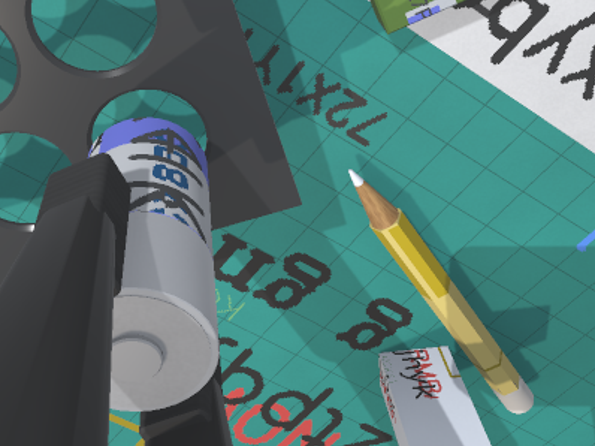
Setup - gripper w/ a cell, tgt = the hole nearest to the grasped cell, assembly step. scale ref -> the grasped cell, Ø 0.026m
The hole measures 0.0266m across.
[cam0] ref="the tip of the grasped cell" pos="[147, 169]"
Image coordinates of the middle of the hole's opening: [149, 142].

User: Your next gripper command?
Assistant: It's lined up and straight, so guide it straight in.
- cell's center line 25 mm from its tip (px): [141, 245]
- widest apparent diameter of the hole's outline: 116 px
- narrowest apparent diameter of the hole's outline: 98 px
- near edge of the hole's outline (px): [152, 91]
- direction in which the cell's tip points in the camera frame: [0.00, -0.45, 0.89]
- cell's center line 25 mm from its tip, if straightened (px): [141, 245]
